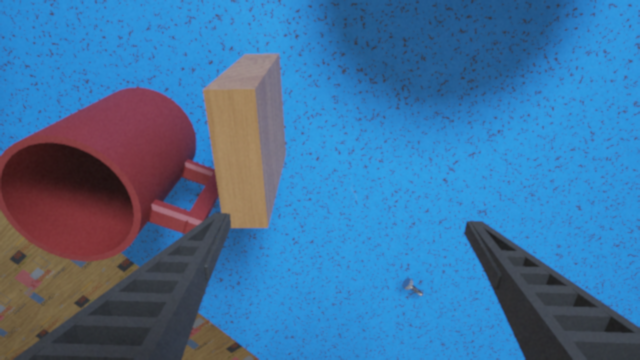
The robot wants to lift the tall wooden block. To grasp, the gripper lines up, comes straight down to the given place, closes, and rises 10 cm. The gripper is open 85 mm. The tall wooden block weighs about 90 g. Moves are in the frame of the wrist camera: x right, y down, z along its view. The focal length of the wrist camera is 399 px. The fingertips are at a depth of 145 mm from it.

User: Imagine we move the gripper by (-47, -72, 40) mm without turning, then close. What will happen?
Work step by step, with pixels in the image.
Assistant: Open fingertips: (149, 56) and (332, 61)
Their height above the table: 74 mm
Way in: clear.
Between the pads: nothing. They close 6 mm to the side of it.
Answer: The fingers miss it, and close on air.

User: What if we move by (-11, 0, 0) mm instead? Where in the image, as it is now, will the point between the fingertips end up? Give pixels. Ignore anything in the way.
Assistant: (317, 223)

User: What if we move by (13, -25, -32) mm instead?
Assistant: (402, 145)

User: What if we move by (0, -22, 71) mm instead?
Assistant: (338, 167)

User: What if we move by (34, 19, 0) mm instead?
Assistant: (442, 275)
